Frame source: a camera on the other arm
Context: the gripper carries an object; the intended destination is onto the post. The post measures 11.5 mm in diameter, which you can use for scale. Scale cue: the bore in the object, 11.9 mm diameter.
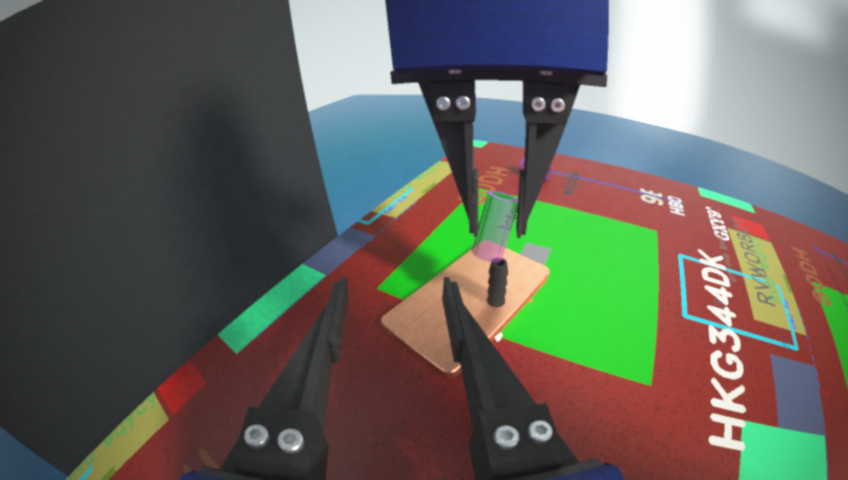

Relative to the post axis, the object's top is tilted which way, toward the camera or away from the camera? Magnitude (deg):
Away, 15°

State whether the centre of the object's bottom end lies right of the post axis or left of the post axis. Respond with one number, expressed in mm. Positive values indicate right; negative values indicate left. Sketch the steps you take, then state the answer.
Leading end at (486, 255), post at (499, 262)
Gap along the axis ≈ 6.1 mm
Pushed straight on, it lands at (486, 263)
Its miss has a component of 12.9 px left
Scale that way ≈ 1.84 px/mm
Offset = 12.9 / 1.84 = 7.0 mm
Answer: -7.0

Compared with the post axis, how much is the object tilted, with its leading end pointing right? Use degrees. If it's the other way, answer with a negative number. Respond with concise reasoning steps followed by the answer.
Leading end at (486, 255)
30 mm back along its center line: (502, 201)
If it were straight, that would be at (487, 205)
The difference has a component of 14.3 px right
At about 2.04 px/mm, that's 14.3 / 2.04 = 7.0 mm
Its top leans asin(7.0 / 30) = 13° that way, so its leading end points left
Answer: -13
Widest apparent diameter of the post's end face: 16 px
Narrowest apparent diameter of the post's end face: 10 px
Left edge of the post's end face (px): (491, 262)
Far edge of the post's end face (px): (499, 257)
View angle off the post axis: 51°
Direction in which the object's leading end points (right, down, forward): [-0.20, 0.90, 0.39]
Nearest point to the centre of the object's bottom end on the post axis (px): (499, 253)
